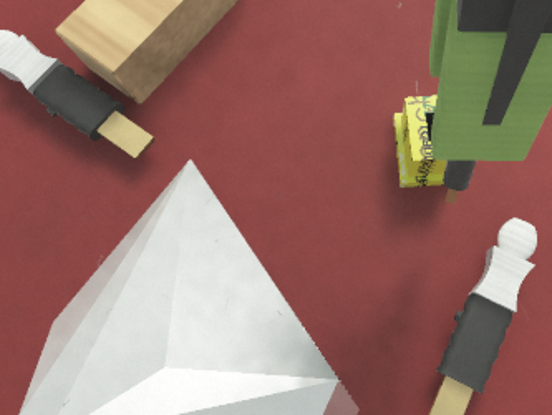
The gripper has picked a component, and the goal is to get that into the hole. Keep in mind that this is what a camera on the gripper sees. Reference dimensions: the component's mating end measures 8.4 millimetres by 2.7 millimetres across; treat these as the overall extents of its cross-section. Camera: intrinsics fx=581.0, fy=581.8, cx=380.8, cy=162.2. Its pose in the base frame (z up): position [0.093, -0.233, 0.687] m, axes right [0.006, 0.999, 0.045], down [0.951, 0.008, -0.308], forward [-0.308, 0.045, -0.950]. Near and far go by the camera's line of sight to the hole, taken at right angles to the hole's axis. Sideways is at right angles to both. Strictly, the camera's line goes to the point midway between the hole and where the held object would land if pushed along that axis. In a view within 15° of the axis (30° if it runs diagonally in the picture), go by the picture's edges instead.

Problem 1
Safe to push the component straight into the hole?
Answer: No. Swing the component's back end 6° right and 6° toward the camera, pivoting on its lower end. Twist it 21° counterclockwise, as seen from its back end. Shift the component 13 mm left and 17 mm away from the camera. Then push it straight in.
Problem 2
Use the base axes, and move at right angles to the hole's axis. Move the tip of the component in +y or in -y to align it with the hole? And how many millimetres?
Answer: -y, 4 mm
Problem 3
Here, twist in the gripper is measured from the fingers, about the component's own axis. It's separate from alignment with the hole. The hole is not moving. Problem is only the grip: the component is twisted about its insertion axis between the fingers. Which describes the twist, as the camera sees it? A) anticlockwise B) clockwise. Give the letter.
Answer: B
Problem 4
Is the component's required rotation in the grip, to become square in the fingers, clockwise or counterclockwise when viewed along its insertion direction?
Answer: Counterclockwise
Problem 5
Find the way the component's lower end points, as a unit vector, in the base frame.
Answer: [0.14, 0.04, -0.99]
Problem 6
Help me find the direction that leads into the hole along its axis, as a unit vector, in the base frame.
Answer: [0.00, 0.00, -1.00]
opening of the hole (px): [432, 126]
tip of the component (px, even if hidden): [453, 189]
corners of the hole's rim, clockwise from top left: [425, 113], [435, 112], [439, 140], [429, 141]
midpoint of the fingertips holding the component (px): [474, 103]
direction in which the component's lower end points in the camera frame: [0.00, 0.44, 0.90]
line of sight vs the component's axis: 24°
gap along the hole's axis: 7 mm
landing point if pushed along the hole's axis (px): [449, 195]
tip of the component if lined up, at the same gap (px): [435, 118]
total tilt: 8°
